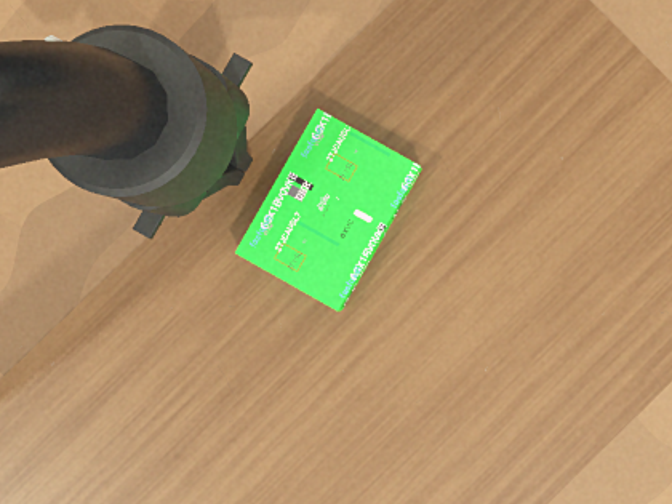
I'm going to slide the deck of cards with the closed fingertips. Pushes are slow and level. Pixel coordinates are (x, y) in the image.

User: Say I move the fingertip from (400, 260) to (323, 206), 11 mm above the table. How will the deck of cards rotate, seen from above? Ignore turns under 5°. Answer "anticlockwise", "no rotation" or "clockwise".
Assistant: no rotation
